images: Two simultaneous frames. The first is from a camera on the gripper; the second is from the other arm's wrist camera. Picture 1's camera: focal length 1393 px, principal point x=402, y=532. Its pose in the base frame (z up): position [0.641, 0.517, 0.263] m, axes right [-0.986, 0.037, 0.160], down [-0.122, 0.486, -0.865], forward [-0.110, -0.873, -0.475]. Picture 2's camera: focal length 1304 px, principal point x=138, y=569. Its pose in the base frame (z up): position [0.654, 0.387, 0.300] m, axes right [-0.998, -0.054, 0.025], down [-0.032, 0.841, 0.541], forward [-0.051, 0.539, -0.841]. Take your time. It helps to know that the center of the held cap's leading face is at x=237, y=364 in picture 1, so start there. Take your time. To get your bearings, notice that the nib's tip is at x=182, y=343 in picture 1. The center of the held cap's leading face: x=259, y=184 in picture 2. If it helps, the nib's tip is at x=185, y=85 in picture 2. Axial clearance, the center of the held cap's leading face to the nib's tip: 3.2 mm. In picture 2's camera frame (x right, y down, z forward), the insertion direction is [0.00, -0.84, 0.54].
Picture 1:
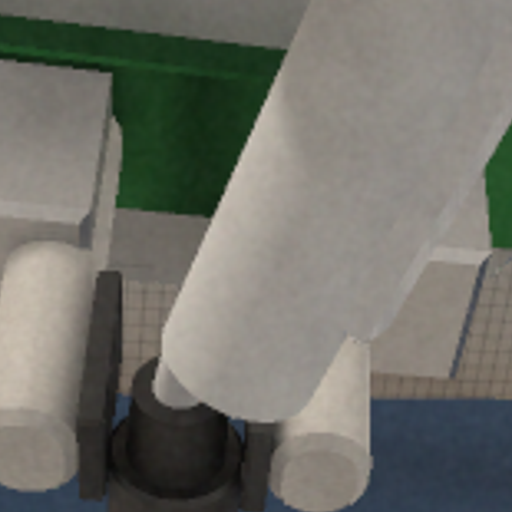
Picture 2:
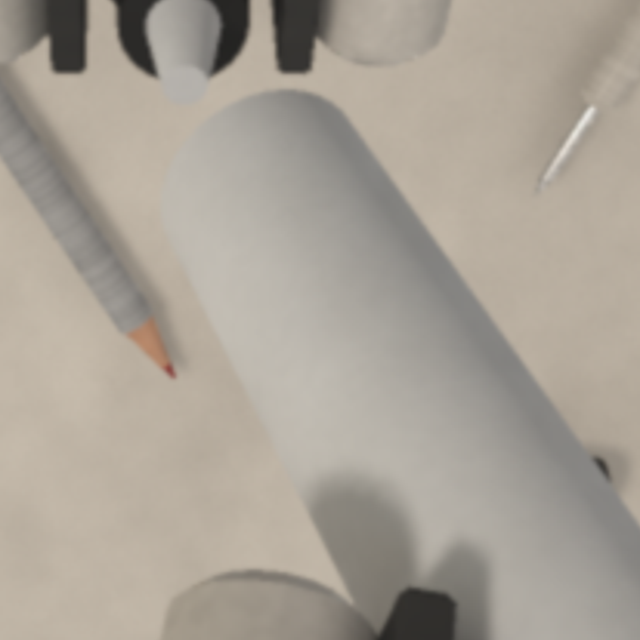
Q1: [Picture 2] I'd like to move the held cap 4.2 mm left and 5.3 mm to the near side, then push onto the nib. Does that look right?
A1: No. Swing the held cap's tail end 17 deg left and 5 deg to the far side, pivoting on its leading end. Then make that move, and guide it straight on.
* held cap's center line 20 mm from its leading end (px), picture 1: x=335, y=171
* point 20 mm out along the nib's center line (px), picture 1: x=191, y=156
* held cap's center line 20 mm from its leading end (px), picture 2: x=388, y=396
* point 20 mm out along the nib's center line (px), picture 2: x=192, y=330
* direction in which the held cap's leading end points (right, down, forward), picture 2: [-0.29, -0.75, 0.60]
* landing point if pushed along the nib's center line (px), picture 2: x=256, y=149
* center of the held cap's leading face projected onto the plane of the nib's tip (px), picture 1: x=235, y=390

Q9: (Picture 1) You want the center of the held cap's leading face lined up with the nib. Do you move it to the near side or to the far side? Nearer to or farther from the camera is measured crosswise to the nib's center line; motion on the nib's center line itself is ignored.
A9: far side
